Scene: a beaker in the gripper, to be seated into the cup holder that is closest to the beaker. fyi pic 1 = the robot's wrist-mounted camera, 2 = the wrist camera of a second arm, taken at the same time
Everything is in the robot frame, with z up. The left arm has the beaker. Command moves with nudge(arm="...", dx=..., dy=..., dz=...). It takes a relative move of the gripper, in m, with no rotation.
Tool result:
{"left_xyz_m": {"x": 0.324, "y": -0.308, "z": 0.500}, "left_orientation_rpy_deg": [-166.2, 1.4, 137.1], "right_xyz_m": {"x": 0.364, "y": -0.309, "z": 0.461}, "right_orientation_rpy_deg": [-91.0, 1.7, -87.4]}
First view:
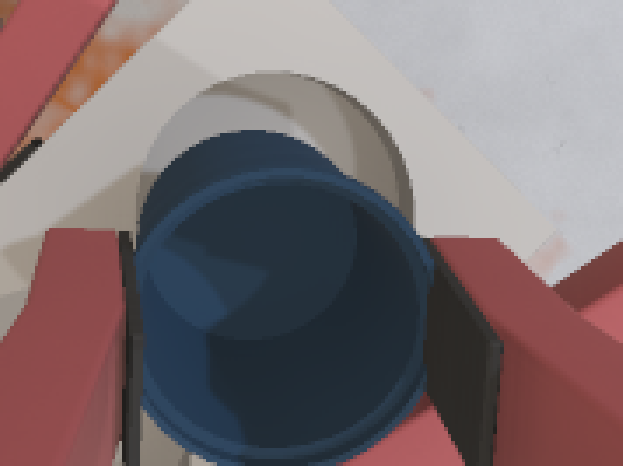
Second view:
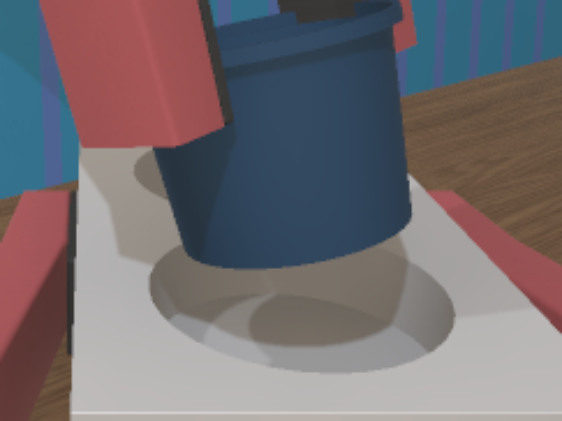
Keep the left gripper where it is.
nudge(arm="left", dx=0.000, dy=0.000, dz=0.000)
